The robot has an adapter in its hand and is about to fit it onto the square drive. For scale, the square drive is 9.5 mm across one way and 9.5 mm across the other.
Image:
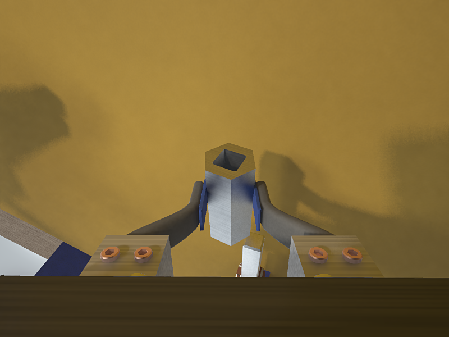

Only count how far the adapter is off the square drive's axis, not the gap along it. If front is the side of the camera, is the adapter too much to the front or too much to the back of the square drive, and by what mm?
Too much to the back, 1.1 mm.
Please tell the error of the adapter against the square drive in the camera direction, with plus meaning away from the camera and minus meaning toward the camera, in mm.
+1.1 mm
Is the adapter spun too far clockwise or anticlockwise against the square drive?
clockwise
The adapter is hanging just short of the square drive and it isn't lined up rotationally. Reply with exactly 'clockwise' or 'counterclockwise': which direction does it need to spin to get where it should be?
counterclockwise
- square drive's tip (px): (254, 240)
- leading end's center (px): (229, 226)
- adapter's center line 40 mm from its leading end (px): (229, 165)
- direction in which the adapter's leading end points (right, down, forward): [0.02, 0.74, 0.68]
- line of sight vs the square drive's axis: 30.2 degrees
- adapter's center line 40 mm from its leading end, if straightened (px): (229, 168)
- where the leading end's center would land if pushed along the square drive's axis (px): (229, 236)
